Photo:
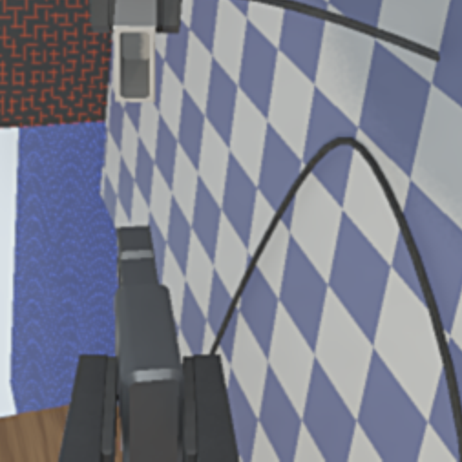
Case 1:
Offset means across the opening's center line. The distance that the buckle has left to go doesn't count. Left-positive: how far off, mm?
-1.3 mm
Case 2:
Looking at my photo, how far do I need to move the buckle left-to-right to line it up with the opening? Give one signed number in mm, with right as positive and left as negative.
-1.3 mm
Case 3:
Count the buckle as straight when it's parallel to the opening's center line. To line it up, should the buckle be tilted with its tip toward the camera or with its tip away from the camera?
Tilt it 5° with its tip toward the camera.
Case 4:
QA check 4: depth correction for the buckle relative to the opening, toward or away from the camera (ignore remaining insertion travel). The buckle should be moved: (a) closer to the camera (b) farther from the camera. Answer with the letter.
a
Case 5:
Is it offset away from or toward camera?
Away
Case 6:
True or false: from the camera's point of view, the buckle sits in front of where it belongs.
False
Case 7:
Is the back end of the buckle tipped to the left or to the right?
right
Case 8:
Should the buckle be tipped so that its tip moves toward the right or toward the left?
Its tip should move toward the right.
